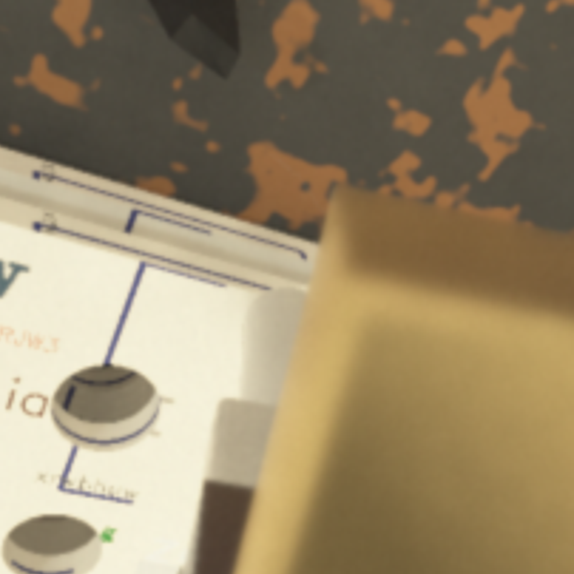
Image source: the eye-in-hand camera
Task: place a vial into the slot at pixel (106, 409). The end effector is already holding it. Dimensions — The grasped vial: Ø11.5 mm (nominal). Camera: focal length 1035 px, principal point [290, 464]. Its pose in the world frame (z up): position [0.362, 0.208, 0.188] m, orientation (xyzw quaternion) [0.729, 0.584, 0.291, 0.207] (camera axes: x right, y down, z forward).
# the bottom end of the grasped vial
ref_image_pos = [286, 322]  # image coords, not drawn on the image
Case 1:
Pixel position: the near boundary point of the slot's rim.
[94, 365]

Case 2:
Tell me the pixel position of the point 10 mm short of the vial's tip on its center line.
[286, 361]

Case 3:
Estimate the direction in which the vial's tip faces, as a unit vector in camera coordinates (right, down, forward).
[0.00, -0.59, 0.81]

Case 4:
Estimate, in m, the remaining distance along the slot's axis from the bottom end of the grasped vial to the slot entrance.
0.0036 m

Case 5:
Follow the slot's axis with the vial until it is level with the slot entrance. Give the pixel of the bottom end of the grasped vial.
[282, 308]

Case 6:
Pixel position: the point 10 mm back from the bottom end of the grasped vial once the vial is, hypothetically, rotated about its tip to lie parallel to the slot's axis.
[301, 365]

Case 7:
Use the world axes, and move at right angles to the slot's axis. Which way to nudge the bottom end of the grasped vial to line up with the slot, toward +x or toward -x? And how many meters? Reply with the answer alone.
+x, 0.0098 m

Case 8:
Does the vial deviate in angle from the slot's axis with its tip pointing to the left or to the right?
Right

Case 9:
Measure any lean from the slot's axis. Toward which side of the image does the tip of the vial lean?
Right

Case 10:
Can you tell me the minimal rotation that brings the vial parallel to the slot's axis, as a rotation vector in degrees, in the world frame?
[-10, 6, 0]

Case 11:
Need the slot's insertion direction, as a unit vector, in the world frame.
[0.00, 0.00, -1.00]

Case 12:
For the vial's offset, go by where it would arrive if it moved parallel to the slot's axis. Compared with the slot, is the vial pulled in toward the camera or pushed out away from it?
Pulled in

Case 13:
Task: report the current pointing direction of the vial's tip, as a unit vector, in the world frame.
[0.11, 0.17, -0.98]
